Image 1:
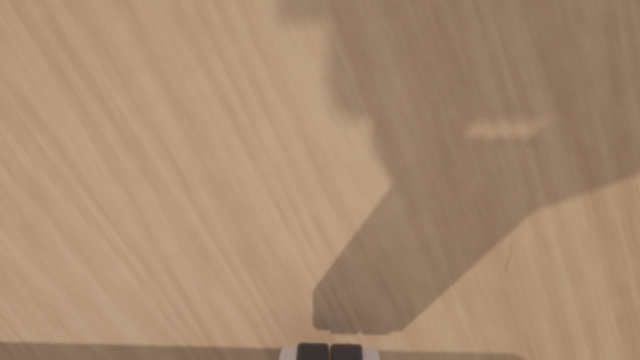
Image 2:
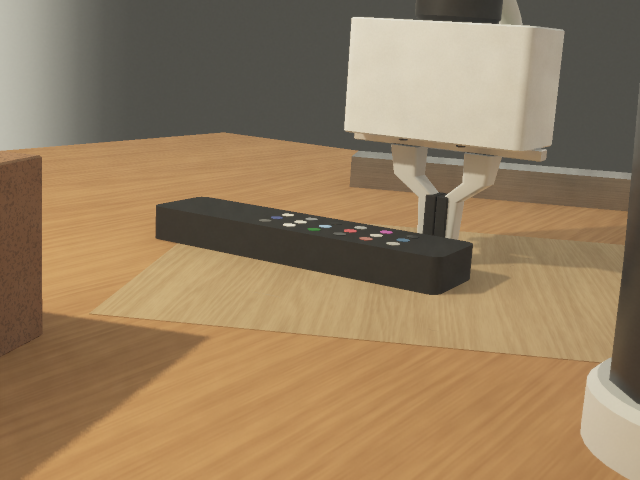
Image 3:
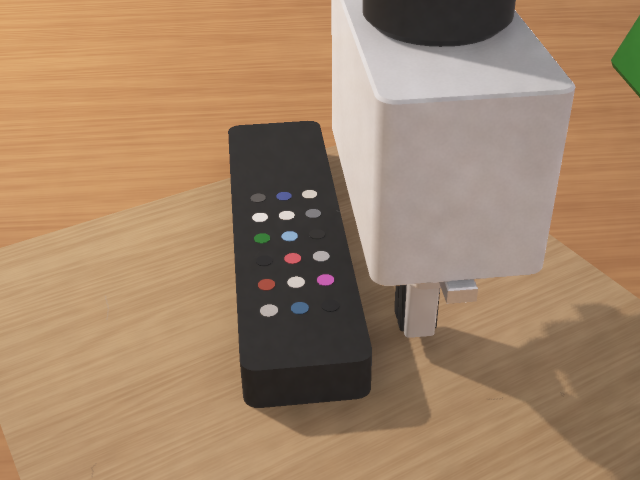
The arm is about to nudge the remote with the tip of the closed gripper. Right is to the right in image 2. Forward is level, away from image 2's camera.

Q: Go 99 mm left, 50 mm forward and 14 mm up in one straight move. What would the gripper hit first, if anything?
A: Nothing
